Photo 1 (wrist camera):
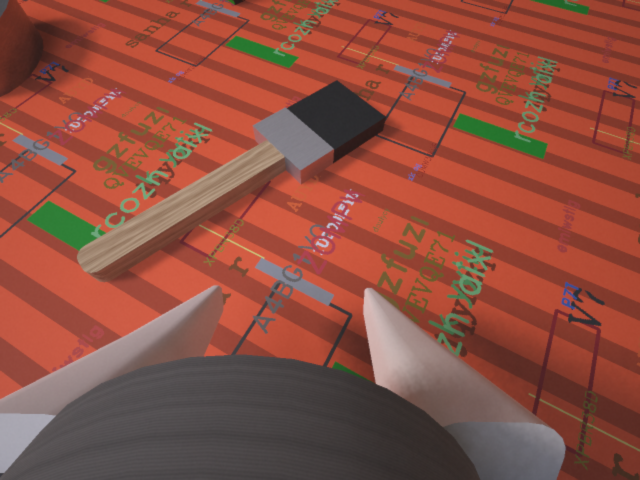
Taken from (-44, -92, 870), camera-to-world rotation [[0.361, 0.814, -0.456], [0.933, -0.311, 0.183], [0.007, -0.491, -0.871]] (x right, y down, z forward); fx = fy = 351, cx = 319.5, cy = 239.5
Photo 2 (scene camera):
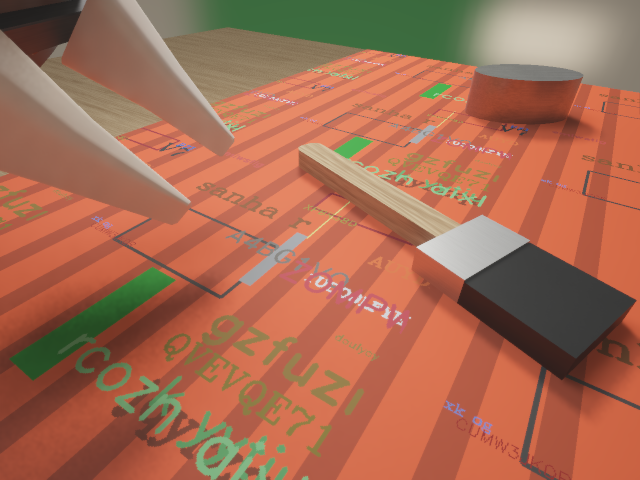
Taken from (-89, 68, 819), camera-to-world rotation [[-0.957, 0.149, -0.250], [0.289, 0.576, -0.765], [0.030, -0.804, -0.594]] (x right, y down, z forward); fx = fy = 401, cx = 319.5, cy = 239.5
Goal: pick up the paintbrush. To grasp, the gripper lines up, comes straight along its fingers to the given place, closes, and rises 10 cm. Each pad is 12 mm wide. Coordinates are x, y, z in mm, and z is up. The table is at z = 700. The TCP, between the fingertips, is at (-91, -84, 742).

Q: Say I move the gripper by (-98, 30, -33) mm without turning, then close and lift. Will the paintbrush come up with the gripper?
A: No.

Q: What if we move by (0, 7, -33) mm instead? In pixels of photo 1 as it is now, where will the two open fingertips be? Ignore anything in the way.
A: (254, 316) and (370, 318)

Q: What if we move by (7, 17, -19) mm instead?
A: (275, 315) and (401, 317)

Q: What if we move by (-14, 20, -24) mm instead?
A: (268, 274) and (383, 276)

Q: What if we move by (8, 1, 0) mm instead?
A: (229, 316) and (374, 318)

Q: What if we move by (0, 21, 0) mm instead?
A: (274, 280) and (412, 282)

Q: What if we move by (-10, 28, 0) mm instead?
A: (283, 252) and (414, 255)
